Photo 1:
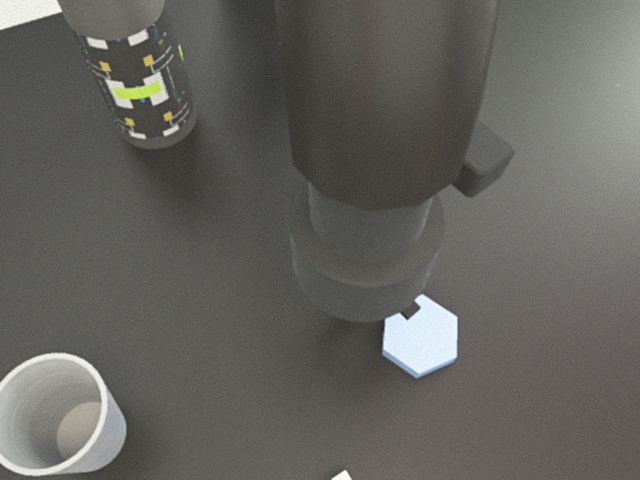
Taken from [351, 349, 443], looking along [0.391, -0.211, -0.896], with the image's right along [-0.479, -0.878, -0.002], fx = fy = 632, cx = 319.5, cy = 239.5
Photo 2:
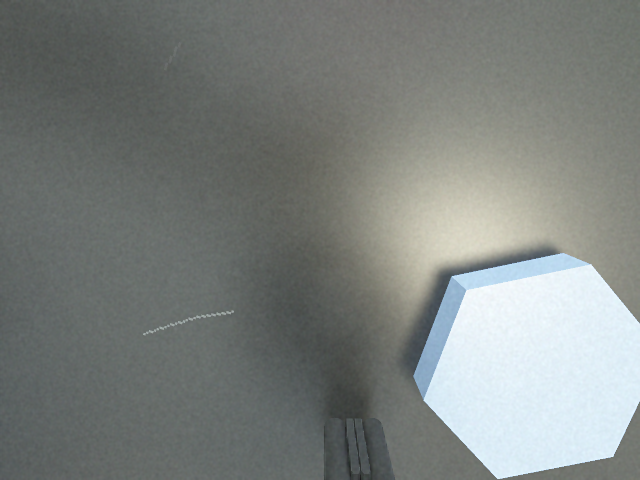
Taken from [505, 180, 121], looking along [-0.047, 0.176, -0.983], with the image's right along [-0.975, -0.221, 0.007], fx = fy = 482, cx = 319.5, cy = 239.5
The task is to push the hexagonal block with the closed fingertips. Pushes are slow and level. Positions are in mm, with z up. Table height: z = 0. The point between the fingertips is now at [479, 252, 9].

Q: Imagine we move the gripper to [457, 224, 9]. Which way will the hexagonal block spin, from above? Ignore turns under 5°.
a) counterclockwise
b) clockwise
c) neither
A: b

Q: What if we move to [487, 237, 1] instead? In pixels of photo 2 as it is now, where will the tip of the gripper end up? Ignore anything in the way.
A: [337, 377]
